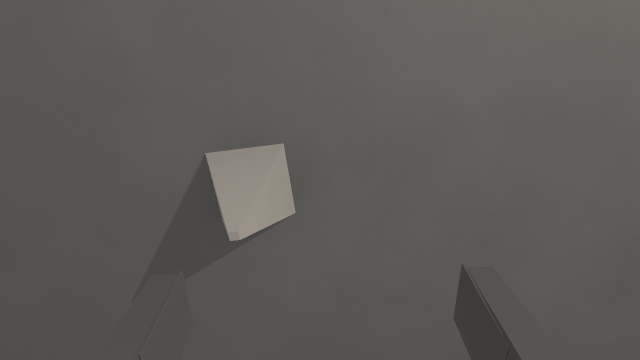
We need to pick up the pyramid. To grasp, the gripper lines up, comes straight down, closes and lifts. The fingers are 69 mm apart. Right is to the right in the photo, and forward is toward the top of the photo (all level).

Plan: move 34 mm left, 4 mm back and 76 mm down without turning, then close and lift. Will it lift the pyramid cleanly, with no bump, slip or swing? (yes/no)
yes
